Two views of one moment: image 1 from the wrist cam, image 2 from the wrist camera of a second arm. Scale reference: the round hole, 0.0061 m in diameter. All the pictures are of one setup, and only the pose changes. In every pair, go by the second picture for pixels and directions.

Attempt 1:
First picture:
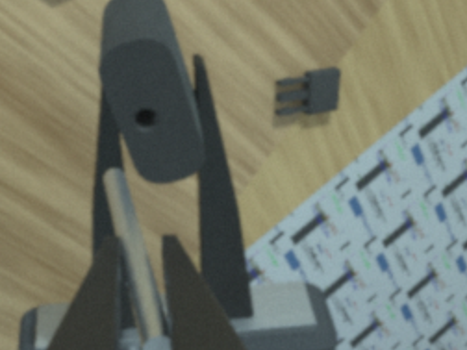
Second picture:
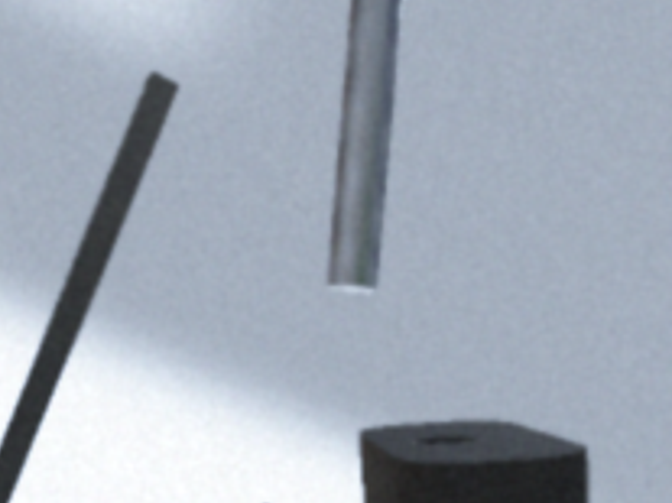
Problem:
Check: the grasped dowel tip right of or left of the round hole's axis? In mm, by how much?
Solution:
left, 9.5 mm

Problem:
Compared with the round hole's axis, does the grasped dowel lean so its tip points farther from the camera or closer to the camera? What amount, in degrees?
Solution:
closer, 6°

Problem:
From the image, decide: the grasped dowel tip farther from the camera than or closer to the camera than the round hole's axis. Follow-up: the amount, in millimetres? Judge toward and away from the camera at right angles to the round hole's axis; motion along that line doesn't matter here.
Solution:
closer, 6.0 mm

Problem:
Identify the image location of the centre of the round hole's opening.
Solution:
(443, 440)

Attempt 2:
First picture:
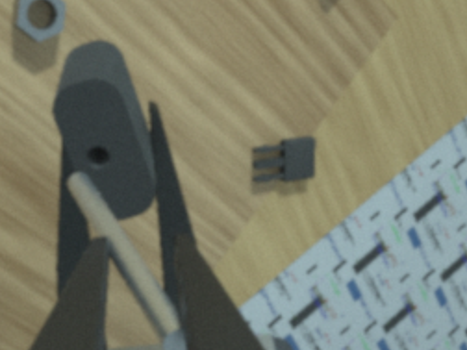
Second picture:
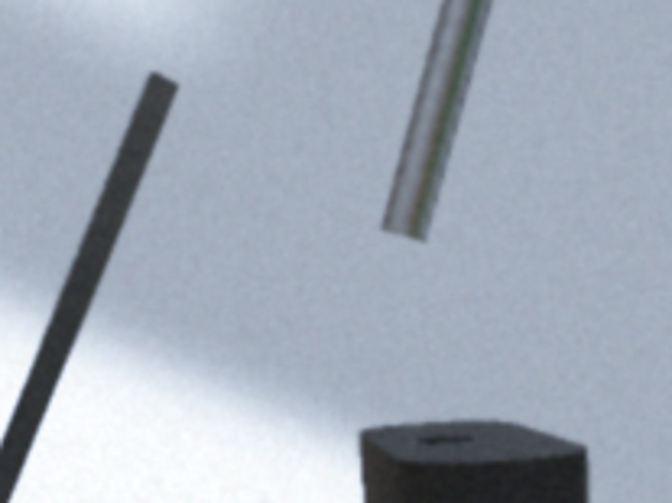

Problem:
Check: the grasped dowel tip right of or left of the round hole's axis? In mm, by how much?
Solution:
left, 3.6 mm

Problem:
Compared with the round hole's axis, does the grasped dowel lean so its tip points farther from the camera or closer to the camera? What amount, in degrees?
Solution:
farther, 2°

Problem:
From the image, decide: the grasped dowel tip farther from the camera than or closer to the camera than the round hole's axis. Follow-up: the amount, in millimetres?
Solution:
farther, 4.1 mm

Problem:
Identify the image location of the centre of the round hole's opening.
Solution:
(443, 440)

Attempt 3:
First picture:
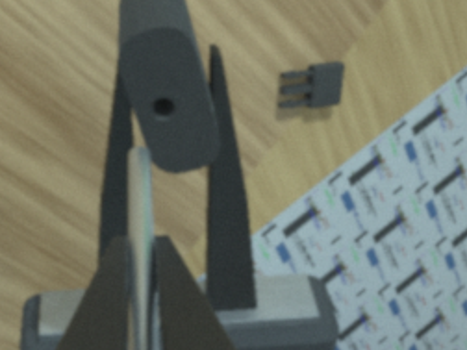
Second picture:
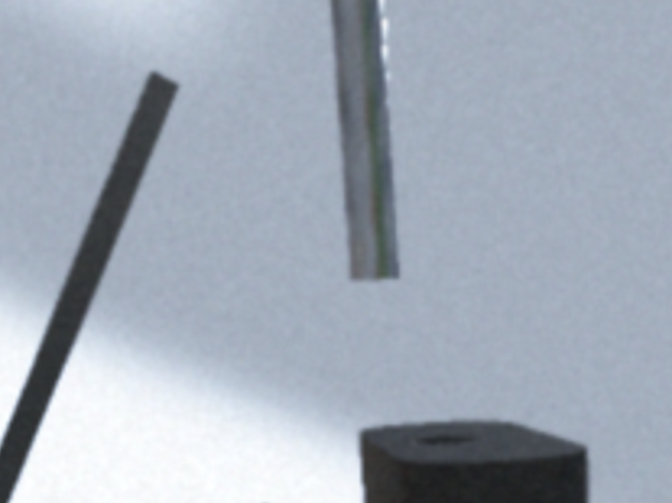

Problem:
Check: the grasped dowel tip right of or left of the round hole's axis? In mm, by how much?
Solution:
left, 7.0 mm

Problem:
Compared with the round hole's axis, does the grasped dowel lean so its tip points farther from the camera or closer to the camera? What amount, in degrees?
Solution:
farther, 3°

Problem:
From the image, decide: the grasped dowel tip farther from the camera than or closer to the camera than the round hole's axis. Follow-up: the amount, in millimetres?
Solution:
closer, 2.4 mm

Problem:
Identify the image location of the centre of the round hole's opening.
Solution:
(443, 440)

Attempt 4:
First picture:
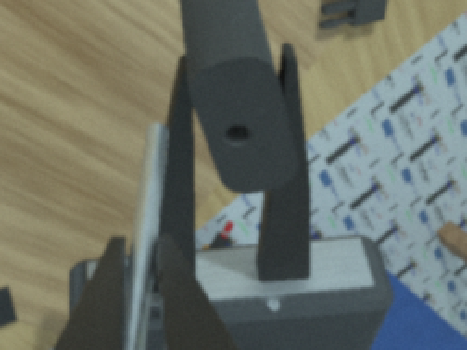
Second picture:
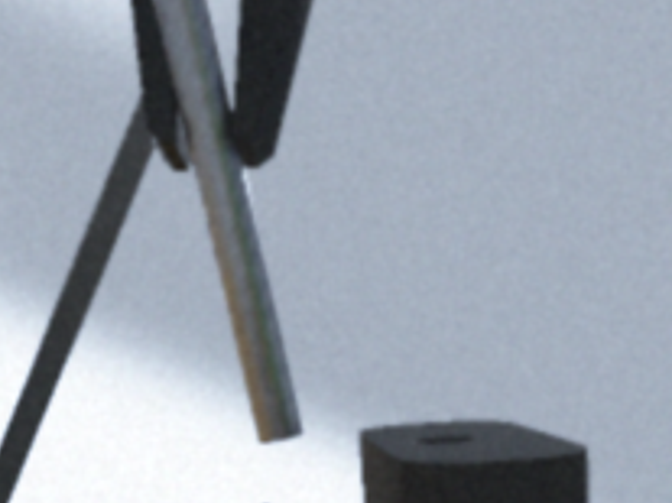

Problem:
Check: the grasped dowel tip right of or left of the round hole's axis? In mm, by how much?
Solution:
left, 19.2 mm

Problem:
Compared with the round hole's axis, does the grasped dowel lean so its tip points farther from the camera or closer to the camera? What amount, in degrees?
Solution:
farther, 5°

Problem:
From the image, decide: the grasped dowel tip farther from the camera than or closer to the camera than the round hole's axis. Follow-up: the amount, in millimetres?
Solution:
farther, 6.0 mm

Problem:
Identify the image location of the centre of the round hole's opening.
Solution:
(443, 440)
